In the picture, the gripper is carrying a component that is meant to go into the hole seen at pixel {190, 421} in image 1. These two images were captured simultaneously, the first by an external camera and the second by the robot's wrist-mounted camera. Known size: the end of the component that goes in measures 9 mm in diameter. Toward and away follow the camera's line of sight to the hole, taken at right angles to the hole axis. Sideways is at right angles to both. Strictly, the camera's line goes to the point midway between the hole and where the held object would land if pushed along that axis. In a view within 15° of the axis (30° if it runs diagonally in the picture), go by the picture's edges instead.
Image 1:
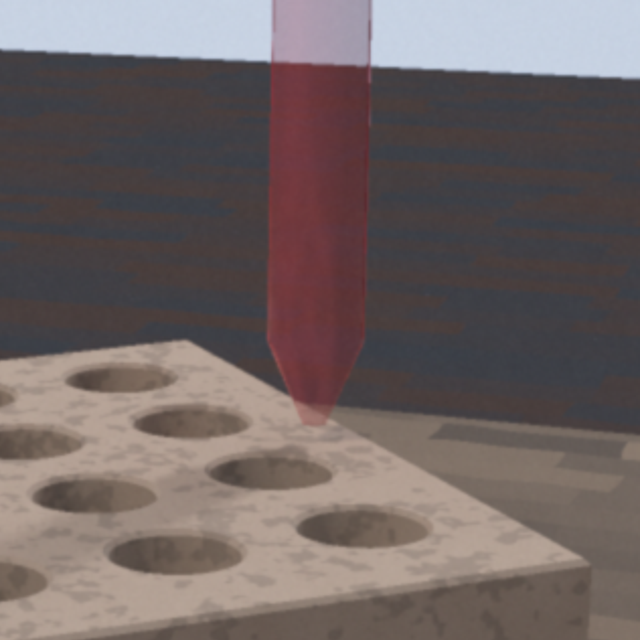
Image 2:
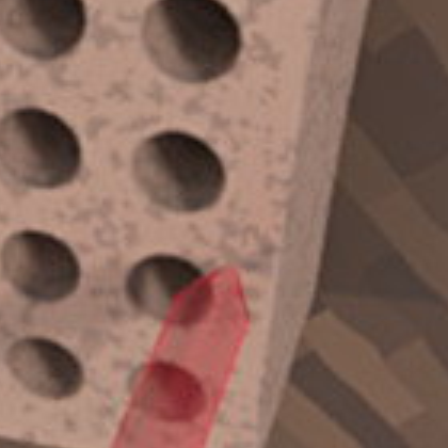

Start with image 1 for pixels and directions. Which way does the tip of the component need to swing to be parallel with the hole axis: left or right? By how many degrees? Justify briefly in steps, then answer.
Tip at [314, 422]
30 mm back along its center line: [320, 109]
If it were straight, that would be at [320, 109]
The difference has a component of 0.0 px left
At about 11.0 px/mm, that's 0.0 / 11.0 = 0.0 mm
Its rear end leans asin(0.0 / 30) = 0° that way
So: 0 deg
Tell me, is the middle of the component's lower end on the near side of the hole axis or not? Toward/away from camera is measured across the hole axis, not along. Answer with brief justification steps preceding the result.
Image 1: tip at [314, 422], hole at [190, 421]
Image 2: tip at [229, 271], hole at [176, 175]
Let g be the gap along the axis, d the offset away from image 1's camera, and s the offset to the right in image 1
s ≈ 11.8 mm
In image 1 it looks -0.1 mm out along the axis: 0.96 g + 0.28 d - 0.01 s = -0.1
In image 2 it looks 7.1 mm out along the axis: 0.6 g - 0.8 d + 0.07 s = 7.1
Solving: g = 1.9 mm, d = -6.4 mm
So: yes
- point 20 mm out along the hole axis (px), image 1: [191, 220]
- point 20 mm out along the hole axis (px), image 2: [120, 279]
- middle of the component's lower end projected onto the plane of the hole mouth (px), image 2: [233, 262]
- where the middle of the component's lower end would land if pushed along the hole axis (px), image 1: [313, 441]
